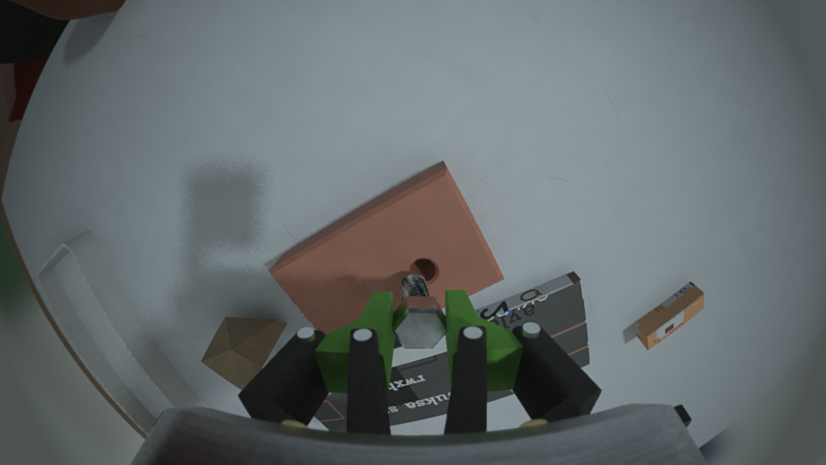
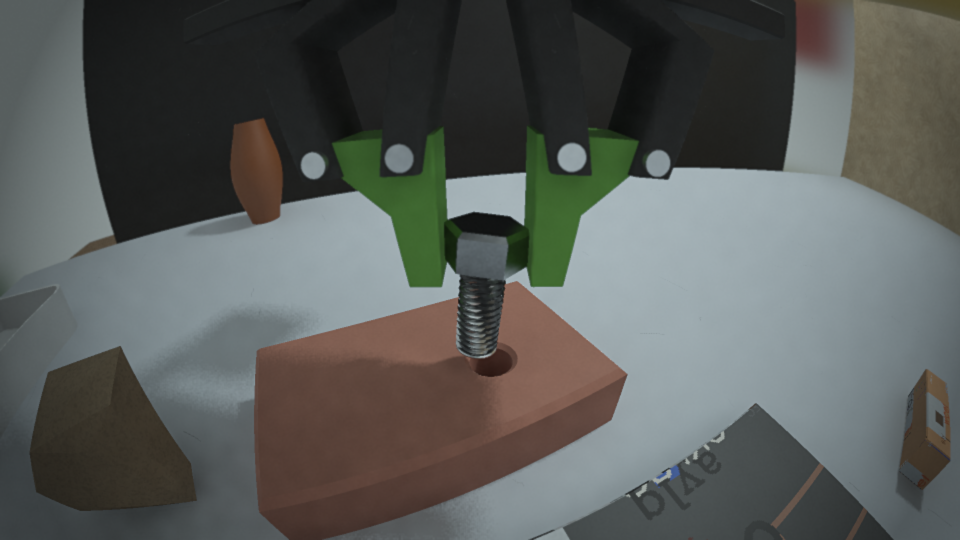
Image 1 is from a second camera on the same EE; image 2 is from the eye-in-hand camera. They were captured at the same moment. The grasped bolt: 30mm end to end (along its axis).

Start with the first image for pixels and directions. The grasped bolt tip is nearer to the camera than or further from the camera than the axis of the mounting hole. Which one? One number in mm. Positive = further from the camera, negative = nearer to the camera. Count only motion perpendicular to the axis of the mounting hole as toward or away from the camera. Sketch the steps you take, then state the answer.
The first image: tip at (413, 284), mounting hole at (422, 272)
The second image: tip at (476, 346), mounting hole at (491, 358)
Let g be the gap along the axis, d the offset away from the first image's camera, and s the offset to the right in the first image
s ≈ -3.5 mm
In the first image it looks 4.7 mm out along the axis: 0.48 g + 0.87 d + 0.03 s = 4.7
In the second image it looks 2.7 mm out along the axis: 0.74 g - 0.67 d - 0.02 s = 2.7
Solving: g = 5.7 mm, d = 2.4 mm
=> 2.4
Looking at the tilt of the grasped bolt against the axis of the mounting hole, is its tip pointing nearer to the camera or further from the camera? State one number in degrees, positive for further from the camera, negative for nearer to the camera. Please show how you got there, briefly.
If it were straight, the grasped bolt would be seen about 31° from end-on
It's seen about 29° from end-on
Its back end leans 31 - 29 = 2° nearer to the camera, so its tip points further from the camera
=> 2
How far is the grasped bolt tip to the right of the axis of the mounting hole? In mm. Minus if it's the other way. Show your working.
Tip at (413, 284), mounting hole at (422, 272)
Gap along the axis ≈ 5.7 mm
Pushed straight in, it lands at (413, 276)
Its miss has a component of 8.7 px to the left
Scale that way ≈ 2.48 px/mm
Offset = 8.7 / 2.48 = 3.5 mm
=> -3.5
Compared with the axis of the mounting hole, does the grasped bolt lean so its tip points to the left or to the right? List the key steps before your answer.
Tip at (413, 284)
30 mm back along its center line: (420, 330)
If it were straight, that would be at (411, 334)
The difference has a component of 9.2 px to the right
At about 3.29 px/mm, that's 9.2 / 3.29 = 2.8 mm
Its back end leans asin(2.8 / 30) = 5° that way, so its tip points to the left
=> Left
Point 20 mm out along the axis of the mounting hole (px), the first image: (422, 300)
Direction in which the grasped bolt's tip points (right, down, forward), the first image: [-0.07, -0.33, 0.94]
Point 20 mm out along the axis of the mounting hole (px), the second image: (491, 290)
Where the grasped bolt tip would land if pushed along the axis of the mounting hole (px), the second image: (476, 364)
